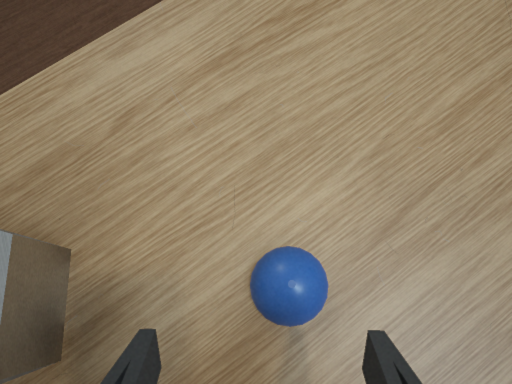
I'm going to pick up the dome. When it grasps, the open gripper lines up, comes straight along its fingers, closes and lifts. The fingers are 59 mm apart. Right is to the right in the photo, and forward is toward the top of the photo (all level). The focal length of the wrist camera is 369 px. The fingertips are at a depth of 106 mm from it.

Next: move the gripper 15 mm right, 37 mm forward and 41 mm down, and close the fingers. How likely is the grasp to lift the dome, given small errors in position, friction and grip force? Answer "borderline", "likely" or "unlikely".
unlikely

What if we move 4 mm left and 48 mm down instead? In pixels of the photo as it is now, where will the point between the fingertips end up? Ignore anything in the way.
(251, 333)

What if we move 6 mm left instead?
(241, 349)
